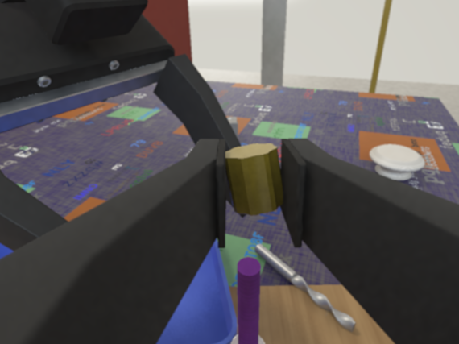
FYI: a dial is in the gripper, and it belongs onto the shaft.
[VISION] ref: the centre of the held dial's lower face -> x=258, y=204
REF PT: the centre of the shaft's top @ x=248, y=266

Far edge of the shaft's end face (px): x=249, y=257
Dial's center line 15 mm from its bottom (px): x=250, y=159
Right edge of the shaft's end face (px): x=260, y=266
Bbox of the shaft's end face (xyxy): [236, 257, 260, 275]
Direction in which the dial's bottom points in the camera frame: [0.17, 0.96, 0.20]
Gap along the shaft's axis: 30.9 mm
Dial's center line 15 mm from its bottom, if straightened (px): x=259, y=163
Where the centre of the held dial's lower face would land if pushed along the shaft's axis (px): x=256, y=273
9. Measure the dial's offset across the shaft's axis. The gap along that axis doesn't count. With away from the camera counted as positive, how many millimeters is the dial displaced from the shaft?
-3.3 mm
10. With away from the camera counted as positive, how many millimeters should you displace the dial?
3.3 mm
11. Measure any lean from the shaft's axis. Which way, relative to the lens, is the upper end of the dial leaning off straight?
Away from the lens
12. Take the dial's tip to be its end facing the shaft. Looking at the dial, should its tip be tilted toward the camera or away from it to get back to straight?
away
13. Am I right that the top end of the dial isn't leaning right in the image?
Yes
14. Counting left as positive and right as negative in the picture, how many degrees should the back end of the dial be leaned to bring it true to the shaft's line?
-10°
